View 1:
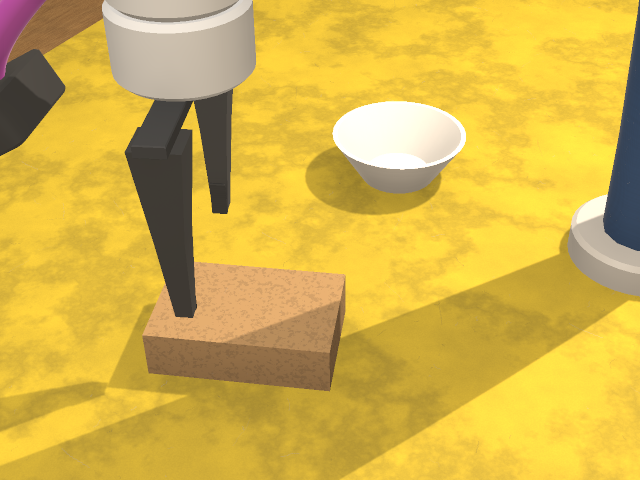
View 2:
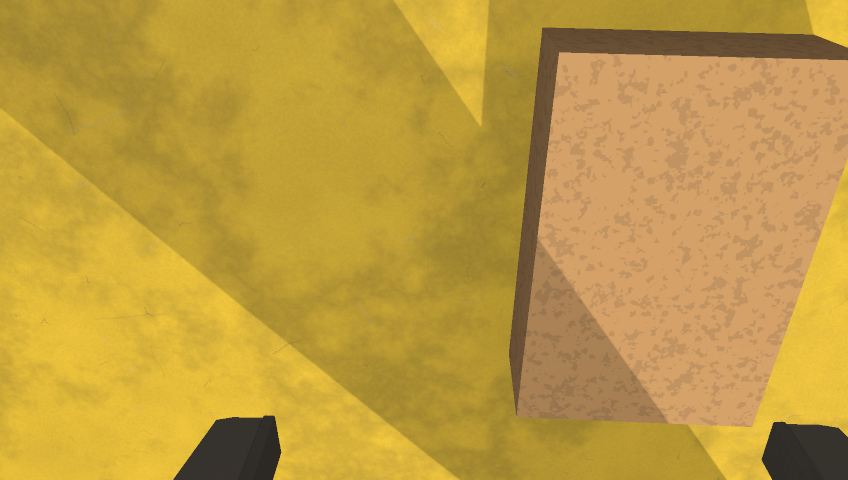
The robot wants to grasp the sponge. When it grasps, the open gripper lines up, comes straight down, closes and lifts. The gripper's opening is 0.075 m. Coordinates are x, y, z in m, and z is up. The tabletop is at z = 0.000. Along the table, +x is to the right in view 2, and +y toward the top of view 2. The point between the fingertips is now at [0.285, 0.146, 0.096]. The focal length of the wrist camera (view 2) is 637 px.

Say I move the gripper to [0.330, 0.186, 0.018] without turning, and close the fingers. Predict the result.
It's held firmly, and lifts cleanly.

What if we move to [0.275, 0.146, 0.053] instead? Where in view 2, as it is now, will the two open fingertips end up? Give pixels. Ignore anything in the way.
[278, 284] and [627, 285]

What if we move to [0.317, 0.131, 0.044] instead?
[471, 318] and [792, 320]

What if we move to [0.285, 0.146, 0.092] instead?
[285, 413] and [754, 418]

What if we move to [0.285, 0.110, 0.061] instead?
[331, 433] and [659, 437]

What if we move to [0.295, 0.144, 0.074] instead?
[359, 354] and [763, 357]
